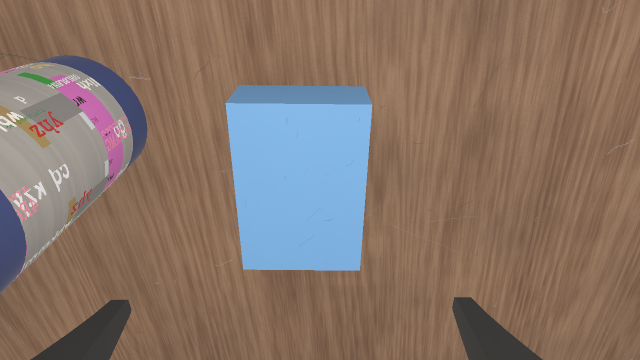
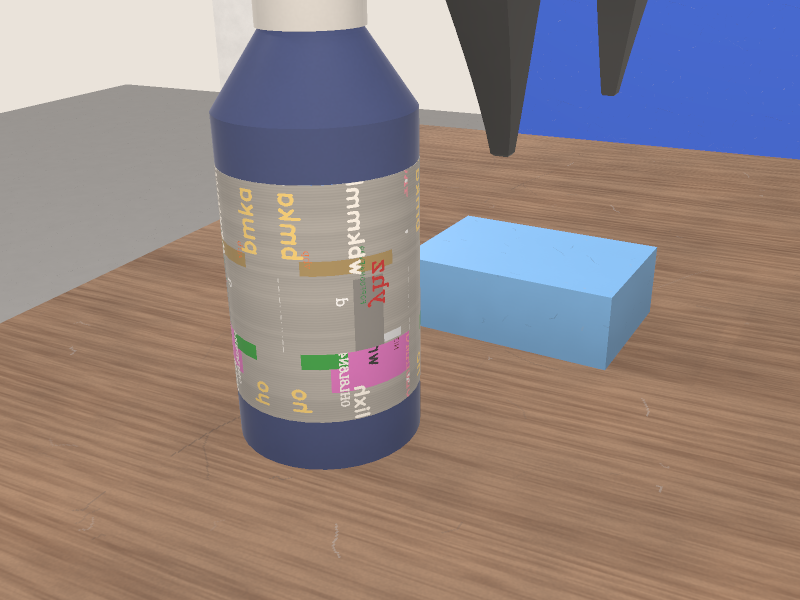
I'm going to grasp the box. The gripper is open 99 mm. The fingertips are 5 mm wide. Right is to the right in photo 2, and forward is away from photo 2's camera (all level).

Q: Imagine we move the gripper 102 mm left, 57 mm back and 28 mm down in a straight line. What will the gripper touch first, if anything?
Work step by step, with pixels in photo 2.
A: Path of the gripper's tip: (563, 120) to (234, 264)
Height above the table: 75 mm to 47 mm
After 18 mm, a finger hits the bottle at (416, 101).
Answer: The bottle
